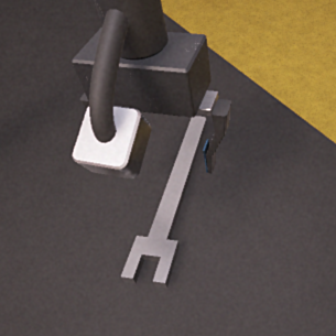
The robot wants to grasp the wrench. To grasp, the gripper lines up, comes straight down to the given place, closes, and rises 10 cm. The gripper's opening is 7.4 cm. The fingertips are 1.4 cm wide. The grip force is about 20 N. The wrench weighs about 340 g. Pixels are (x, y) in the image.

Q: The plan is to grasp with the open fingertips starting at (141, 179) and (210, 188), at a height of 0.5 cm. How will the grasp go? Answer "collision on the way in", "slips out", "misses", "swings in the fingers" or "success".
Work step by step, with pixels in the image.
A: Way in: clear.
The fingers overlap it by 0.6 cm from their tips.
Width at the pads: 1.8 cm
Once gripped, the pads press on it head-on.
Weight: about 340 g
Center of mass: (174, 194), 1.4 cm horizontally from the middle of where it's gripped
The pads can hold that.
Answer: success
